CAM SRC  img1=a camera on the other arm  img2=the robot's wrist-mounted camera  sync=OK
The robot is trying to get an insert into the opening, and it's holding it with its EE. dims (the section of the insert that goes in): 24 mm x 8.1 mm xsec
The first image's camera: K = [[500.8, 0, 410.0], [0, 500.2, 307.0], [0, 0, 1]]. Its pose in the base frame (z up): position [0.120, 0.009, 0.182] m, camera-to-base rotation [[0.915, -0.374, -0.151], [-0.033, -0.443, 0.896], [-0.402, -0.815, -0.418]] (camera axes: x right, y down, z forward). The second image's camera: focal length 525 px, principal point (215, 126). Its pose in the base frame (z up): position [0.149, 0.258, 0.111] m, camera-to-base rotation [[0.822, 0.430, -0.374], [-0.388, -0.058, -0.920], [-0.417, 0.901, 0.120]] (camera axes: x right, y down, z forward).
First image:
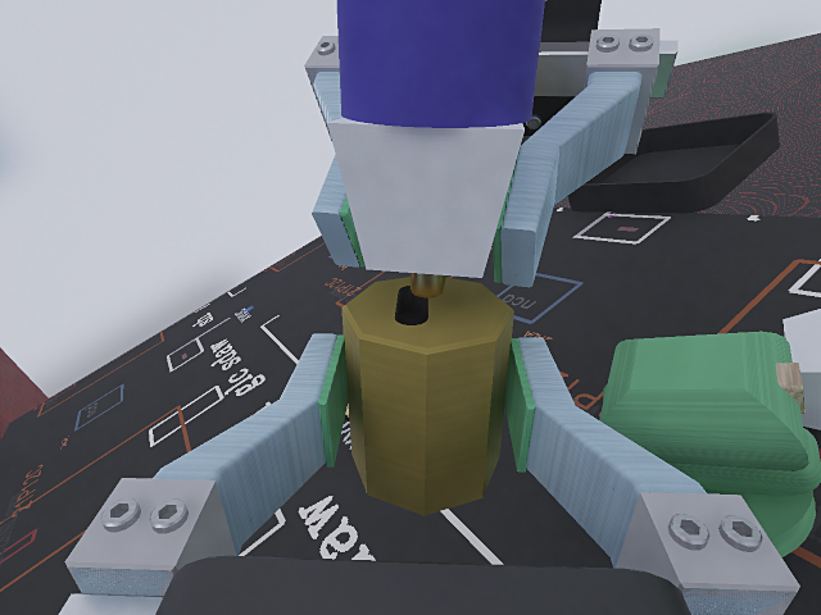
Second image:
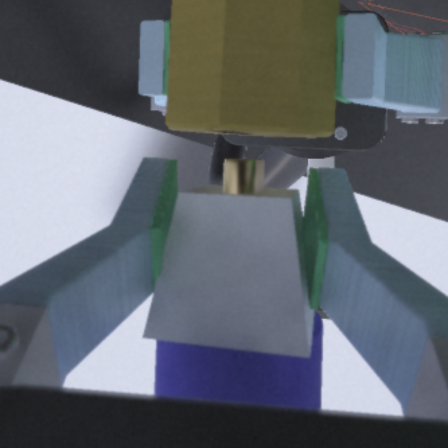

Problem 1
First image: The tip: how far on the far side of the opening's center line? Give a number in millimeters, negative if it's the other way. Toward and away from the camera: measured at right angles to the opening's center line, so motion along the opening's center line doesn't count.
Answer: 1
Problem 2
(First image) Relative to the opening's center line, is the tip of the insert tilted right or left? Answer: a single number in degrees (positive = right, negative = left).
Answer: -1
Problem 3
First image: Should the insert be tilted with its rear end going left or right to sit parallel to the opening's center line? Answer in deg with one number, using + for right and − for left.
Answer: -1
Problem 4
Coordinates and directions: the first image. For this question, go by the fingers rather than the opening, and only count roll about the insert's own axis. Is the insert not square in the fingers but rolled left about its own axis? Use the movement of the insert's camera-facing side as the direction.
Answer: no
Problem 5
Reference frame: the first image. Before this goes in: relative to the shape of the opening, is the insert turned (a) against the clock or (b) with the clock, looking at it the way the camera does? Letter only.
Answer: b
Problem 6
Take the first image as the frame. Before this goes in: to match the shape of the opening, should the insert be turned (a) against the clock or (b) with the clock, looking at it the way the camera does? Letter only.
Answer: a
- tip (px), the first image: (430, 279)
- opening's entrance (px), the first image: (412, 303)
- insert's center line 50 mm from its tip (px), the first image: (438, 65)
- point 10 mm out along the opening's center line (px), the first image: (412, 268)
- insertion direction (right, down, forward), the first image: [0.00, 0.90, 0.44]
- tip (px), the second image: (245, 159)
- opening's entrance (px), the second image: (230, 132)
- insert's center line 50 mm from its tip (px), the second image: (239, 355)
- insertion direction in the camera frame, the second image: [0.05, -1.00, 0.04]
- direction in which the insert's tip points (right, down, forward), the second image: [0.04, -1.00, 0.05]
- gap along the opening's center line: 7 mm
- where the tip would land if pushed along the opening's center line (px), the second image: (246, 133)
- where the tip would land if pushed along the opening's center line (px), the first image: (430, 303)
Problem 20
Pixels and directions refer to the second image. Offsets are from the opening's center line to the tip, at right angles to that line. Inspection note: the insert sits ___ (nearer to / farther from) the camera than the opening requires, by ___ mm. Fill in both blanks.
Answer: Nearer to, 2 mm
